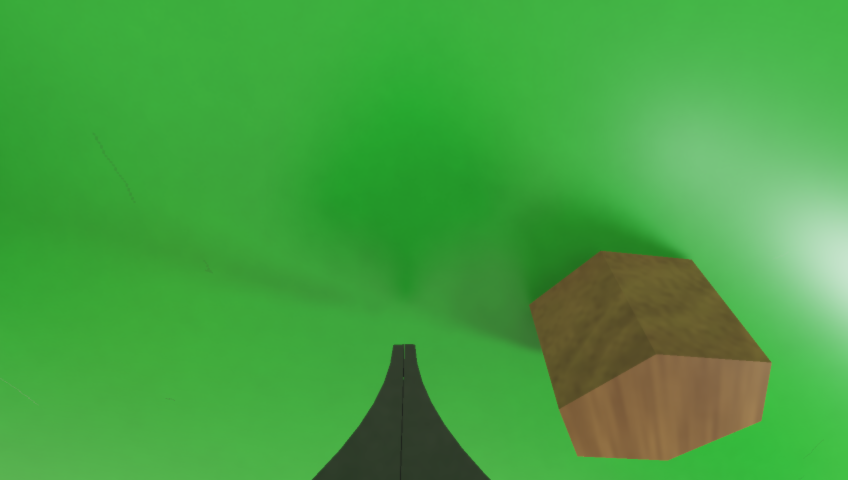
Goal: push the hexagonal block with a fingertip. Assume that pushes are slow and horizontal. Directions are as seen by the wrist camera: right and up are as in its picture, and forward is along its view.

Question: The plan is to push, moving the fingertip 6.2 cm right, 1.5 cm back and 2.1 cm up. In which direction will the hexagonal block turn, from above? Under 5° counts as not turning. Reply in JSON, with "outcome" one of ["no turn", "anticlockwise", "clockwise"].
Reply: {"outcome": "clockwise"}
